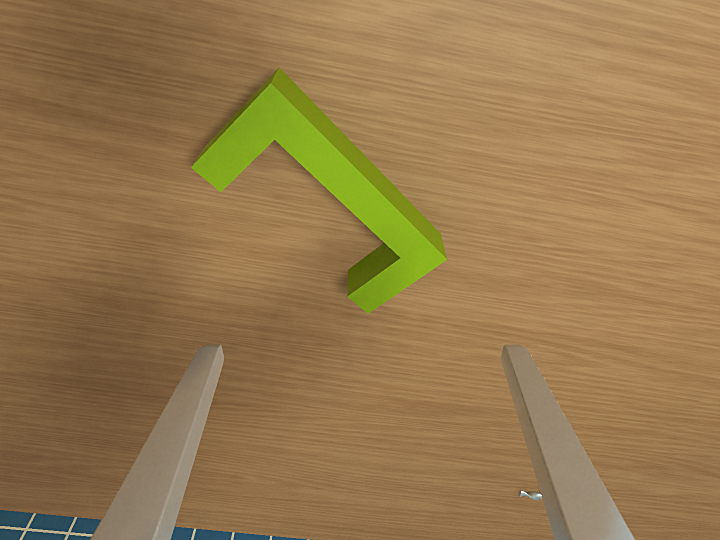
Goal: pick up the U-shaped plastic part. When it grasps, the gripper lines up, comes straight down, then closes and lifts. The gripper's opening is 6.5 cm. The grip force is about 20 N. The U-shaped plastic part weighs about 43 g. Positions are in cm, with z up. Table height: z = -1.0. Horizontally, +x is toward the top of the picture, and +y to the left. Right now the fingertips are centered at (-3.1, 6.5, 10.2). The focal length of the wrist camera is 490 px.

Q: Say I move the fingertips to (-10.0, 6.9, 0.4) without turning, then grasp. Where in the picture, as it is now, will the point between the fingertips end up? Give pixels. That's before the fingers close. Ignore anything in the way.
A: (353, 304)

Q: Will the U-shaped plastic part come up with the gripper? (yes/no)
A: no

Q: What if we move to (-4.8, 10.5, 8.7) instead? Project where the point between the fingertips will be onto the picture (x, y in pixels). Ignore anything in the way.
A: (219, 356)

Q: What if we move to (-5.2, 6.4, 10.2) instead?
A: (366, 410)
